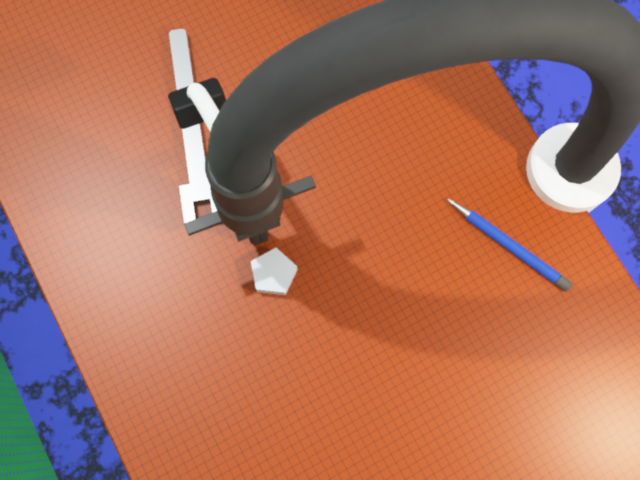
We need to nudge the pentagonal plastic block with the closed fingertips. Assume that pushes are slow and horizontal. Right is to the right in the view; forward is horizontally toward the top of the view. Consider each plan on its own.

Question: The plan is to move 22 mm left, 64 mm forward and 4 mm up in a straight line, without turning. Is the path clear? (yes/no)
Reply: yes

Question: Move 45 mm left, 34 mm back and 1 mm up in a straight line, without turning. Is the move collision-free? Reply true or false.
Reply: true

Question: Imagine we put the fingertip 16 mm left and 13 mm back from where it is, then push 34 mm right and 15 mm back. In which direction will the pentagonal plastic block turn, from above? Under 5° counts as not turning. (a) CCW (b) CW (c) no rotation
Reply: b
